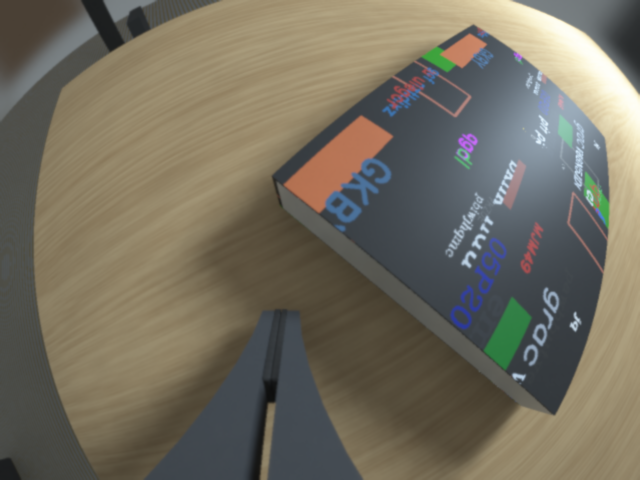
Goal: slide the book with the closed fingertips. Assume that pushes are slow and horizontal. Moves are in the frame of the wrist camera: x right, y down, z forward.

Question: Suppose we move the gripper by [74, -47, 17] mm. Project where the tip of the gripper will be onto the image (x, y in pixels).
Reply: [466, 190]

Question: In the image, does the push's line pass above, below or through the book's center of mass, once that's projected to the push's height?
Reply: Through it

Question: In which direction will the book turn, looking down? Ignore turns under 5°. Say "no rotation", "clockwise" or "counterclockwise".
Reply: no rotation
